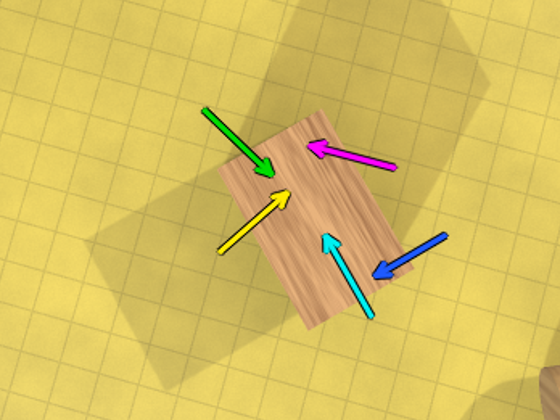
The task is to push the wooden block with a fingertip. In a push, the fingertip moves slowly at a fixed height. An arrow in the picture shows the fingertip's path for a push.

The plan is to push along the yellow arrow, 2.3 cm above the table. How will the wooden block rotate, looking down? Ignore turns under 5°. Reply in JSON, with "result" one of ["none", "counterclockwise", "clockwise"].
{"result": "clockwise"}
